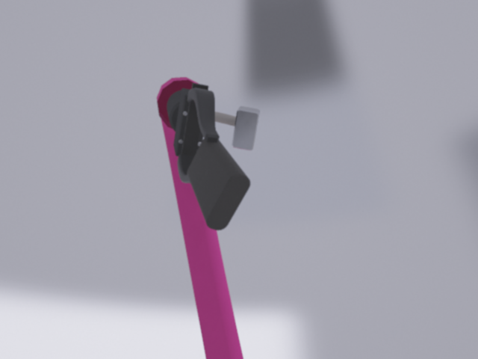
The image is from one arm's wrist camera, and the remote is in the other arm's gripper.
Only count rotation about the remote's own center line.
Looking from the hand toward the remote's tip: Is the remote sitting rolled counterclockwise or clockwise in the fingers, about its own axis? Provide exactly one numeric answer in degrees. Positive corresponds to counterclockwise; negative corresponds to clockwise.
17
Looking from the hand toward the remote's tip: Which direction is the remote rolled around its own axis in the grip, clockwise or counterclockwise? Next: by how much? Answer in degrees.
17 deg counterclockwise
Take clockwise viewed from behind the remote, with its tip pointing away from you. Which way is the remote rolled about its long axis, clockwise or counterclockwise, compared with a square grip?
Counterclockwise
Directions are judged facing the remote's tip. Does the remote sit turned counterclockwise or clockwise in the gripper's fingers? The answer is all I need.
Clockwise
